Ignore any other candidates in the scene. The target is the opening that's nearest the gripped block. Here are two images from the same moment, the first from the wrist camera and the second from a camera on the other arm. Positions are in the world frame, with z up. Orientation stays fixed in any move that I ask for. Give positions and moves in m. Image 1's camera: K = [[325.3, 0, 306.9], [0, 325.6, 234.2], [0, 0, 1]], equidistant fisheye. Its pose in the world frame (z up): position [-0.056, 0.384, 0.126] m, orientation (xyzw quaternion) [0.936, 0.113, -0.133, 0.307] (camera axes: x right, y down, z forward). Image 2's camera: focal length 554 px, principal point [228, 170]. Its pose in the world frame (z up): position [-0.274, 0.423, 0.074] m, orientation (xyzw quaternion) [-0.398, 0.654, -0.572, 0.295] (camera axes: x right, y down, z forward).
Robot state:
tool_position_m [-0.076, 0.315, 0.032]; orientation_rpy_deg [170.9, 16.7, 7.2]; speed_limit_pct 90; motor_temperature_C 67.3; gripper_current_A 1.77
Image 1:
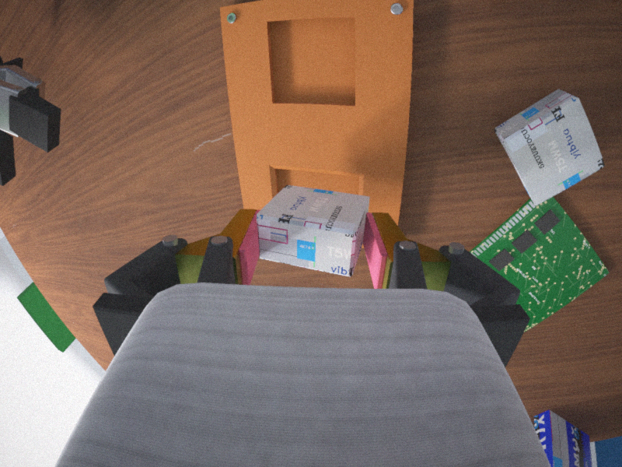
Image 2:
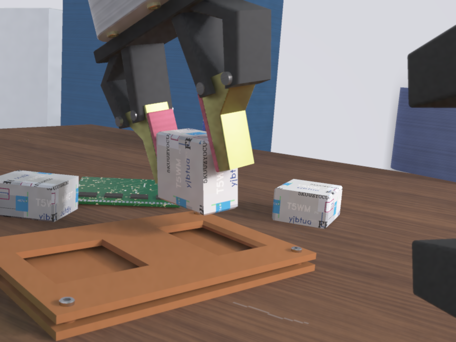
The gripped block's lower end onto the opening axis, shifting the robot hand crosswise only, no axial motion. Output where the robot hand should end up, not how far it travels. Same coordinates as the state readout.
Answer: [-0.084, 0.312, 0.032]

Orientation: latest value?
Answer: [170.9, 16.7, 7.2]
